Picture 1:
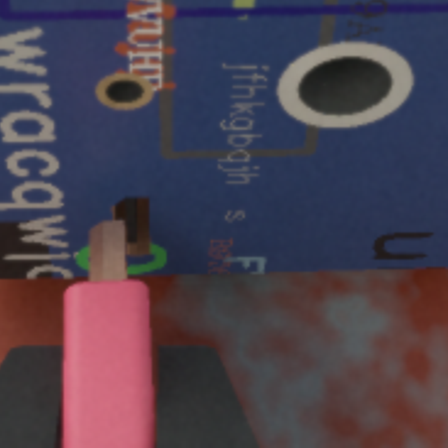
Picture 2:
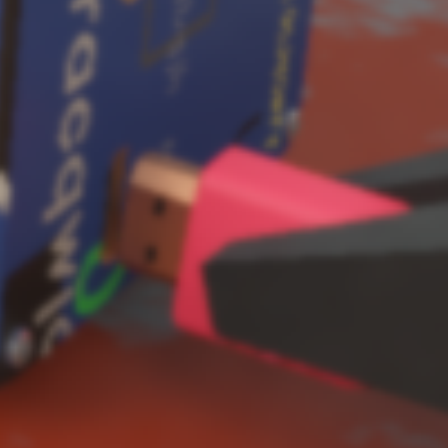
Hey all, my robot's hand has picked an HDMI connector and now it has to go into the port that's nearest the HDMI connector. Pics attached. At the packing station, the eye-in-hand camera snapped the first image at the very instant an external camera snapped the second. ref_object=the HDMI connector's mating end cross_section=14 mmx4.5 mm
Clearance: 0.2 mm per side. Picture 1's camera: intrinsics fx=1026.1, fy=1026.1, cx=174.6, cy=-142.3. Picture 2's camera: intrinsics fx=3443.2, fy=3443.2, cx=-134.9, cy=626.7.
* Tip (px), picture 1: (108, 245)
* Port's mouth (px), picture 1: (131, 227)
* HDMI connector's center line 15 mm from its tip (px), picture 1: (110, 365)
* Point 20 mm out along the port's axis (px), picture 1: (130, 379)
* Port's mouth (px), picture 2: (112, 208)
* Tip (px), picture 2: (129, 211)
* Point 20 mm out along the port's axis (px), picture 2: (268, 254)
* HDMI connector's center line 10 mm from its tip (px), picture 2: (208, 239)
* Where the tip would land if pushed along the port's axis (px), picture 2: (102, 203)
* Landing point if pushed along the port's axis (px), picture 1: (109, 220)

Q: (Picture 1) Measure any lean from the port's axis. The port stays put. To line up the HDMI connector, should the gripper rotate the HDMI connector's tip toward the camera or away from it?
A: Rotate the tip 4° away from the camera.

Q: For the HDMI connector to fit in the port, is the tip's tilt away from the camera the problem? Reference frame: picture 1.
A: No

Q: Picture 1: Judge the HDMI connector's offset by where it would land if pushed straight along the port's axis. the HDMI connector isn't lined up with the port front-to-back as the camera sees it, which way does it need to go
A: back, away from the camera

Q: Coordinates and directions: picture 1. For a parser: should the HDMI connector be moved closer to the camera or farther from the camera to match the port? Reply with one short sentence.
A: It should be moved farther from the camera.

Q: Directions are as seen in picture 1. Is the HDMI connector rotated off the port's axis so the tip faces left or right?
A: Left

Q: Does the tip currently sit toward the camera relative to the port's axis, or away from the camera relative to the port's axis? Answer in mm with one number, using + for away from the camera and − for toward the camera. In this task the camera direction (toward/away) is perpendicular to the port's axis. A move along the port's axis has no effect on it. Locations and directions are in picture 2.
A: -3

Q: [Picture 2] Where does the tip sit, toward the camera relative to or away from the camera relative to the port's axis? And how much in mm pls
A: Toward, 3 mm
